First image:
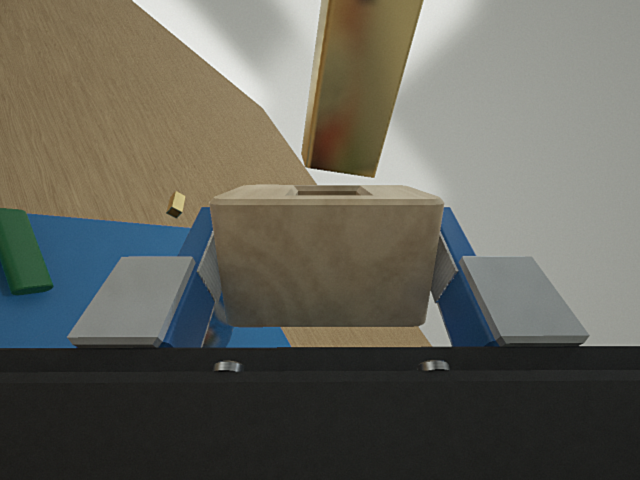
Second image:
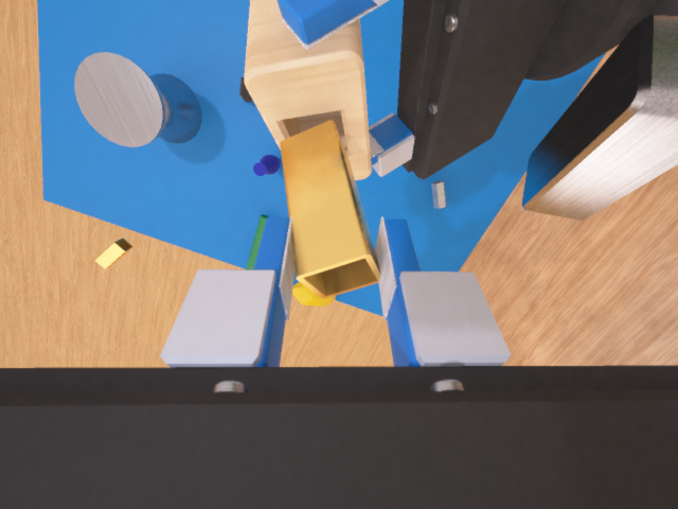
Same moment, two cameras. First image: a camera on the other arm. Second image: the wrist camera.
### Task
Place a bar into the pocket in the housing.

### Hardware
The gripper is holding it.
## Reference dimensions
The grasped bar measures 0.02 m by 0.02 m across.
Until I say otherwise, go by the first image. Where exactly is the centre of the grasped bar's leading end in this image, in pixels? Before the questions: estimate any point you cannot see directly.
(335, 164)
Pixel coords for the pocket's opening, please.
(328, 189)
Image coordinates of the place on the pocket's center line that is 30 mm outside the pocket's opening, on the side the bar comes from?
(329, 78)
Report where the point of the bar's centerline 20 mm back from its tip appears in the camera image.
(350, 88)
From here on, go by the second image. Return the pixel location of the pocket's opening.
(317, 139)
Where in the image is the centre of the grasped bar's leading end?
(316, 153)
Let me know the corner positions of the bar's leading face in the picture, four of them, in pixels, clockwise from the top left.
(278, 142), (333, 118), (350, 162), (303, 180)
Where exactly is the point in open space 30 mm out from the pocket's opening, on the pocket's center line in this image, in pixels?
(319, 211)
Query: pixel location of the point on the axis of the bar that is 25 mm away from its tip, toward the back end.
(327, 206)
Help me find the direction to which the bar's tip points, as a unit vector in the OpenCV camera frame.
[-0.18, -0.87, 0.46]
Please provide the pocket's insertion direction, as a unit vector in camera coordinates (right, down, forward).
[-0.04, -0.96, 0.28]
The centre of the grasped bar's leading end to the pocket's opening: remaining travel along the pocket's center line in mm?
7.5 mm
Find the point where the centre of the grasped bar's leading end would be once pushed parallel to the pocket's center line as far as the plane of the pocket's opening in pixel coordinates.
(316, 135)
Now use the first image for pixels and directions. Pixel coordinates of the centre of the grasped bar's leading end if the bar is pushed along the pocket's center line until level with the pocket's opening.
(334, 189)
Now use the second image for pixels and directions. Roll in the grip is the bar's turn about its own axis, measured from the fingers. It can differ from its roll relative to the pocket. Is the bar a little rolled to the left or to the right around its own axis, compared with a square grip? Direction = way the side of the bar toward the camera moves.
Left
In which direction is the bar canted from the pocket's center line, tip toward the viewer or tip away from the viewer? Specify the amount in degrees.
Away, 12 deg
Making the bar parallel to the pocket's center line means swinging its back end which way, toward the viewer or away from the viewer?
Away
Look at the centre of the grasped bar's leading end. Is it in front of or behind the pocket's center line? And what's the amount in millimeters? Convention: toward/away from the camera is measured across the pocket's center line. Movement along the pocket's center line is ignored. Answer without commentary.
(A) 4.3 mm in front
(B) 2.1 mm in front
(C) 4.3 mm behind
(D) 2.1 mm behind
B
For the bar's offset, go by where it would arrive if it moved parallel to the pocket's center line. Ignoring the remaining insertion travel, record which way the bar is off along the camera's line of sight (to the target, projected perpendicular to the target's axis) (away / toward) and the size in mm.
Toward, 2.1 mm
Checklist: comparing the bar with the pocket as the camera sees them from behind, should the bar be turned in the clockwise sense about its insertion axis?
Yes
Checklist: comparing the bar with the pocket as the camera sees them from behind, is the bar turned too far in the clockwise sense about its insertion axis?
No
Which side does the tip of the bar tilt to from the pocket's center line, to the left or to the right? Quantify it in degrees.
Left, 8 deg
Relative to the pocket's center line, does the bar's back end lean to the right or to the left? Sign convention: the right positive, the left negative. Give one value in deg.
8
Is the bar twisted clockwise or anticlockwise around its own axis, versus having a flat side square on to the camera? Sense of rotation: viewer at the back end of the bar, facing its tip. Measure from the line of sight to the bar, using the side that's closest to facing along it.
Anticlockwise
